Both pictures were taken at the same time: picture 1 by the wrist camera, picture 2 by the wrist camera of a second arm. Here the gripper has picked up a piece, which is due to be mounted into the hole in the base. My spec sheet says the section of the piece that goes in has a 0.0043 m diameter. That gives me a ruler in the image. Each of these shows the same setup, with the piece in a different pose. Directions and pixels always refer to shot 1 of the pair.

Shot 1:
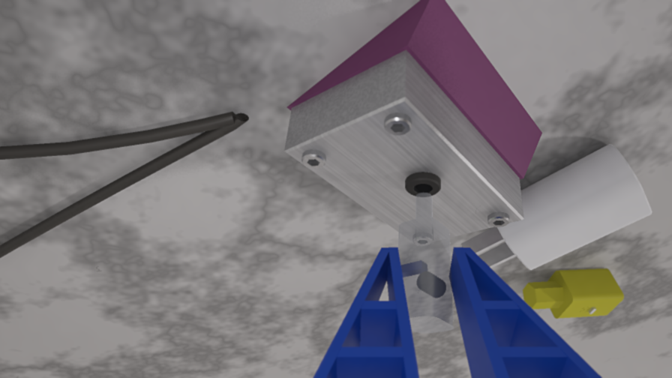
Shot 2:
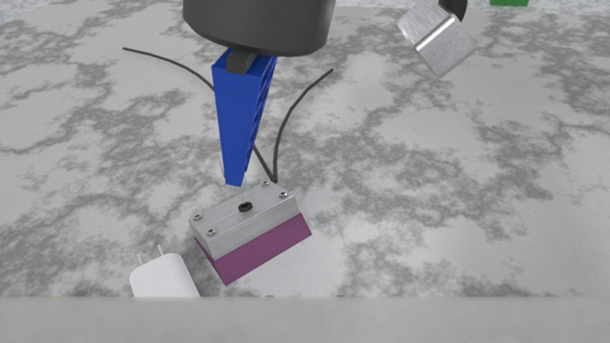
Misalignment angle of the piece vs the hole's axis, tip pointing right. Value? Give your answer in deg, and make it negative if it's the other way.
-1

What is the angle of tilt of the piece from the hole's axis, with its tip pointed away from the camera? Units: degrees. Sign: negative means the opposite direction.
0

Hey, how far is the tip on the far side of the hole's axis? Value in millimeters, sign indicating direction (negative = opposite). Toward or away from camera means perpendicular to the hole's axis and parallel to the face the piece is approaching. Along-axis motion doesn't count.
0.0
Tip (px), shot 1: (423, 196)
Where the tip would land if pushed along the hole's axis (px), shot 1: (423, 188)

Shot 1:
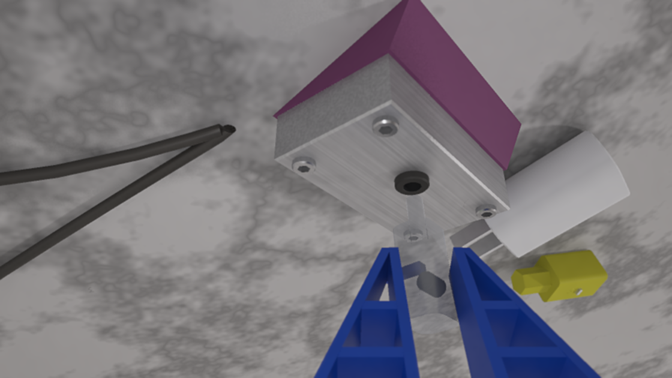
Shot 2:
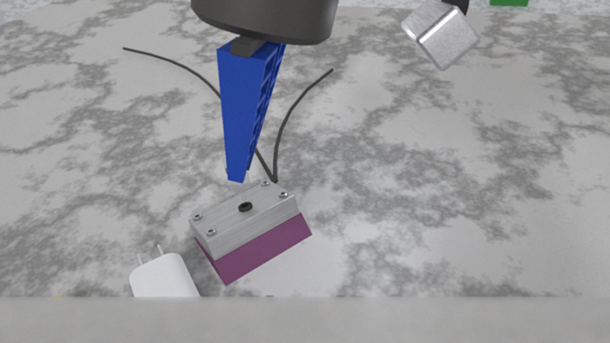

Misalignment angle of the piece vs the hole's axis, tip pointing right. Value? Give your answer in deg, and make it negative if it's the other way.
-2

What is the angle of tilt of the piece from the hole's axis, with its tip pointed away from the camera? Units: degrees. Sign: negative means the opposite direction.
3

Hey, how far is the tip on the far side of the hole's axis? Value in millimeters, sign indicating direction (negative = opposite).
-1.1
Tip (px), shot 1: (414, 199)
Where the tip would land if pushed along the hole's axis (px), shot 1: (412, 185)
